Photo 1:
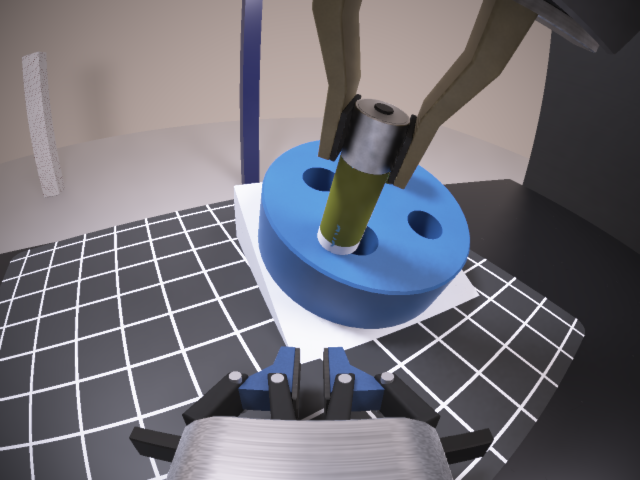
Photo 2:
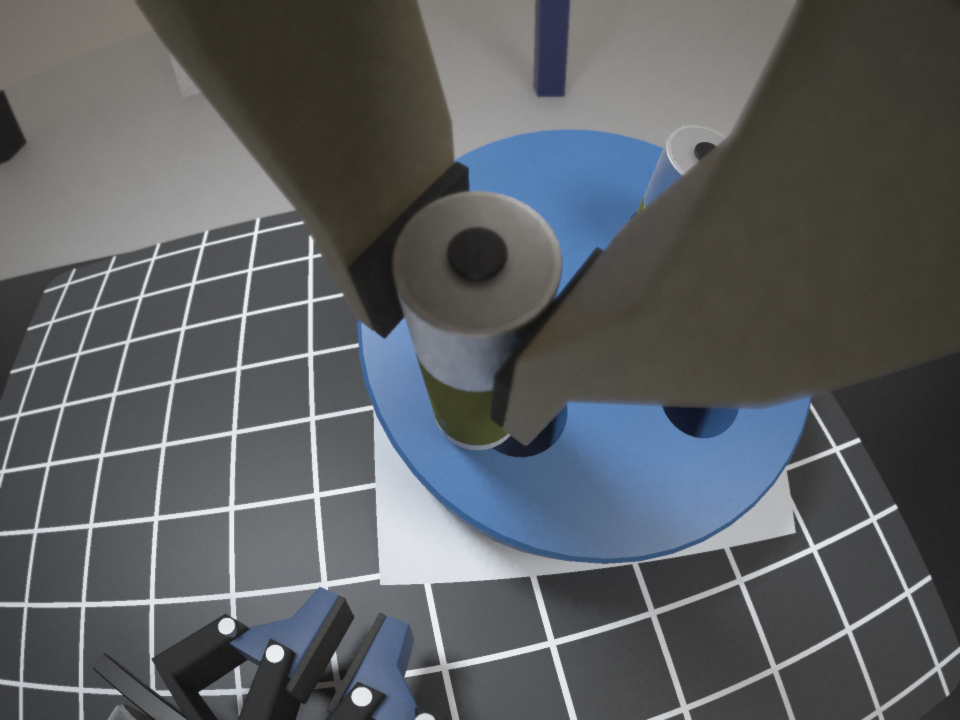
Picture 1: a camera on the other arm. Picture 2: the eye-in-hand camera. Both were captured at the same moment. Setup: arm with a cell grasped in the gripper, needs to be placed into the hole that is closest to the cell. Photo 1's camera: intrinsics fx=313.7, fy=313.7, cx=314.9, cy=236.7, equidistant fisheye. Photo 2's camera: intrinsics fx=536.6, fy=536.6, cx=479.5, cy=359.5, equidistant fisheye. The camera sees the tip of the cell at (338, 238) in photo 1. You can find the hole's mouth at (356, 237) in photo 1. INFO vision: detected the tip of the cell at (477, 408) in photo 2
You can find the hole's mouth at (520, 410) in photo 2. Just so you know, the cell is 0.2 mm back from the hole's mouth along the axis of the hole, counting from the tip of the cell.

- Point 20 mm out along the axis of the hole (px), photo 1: (368, 209)
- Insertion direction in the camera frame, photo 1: [-0.19, 0.66, 0.73]
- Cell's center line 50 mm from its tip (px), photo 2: (477, 323)
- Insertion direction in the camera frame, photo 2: [0.00, 0.34, 0.94]
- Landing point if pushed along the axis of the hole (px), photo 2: (477, 408)
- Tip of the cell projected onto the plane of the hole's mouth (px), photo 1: (337, 239)

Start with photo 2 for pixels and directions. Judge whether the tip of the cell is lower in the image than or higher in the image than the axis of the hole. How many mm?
Higher, 0.5 mm

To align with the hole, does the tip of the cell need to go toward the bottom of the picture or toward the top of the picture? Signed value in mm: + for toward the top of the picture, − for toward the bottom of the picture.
-0.5

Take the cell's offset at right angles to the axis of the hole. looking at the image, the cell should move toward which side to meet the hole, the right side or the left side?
the right side

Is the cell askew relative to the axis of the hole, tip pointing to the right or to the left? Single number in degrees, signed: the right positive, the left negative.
0

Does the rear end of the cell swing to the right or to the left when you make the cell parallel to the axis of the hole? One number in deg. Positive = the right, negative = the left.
0

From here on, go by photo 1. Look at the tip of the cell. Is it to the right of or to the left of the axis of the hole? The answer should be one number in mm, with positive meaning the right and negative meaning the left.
-8.6

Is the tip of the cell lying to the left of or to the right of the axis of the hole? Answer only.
Left
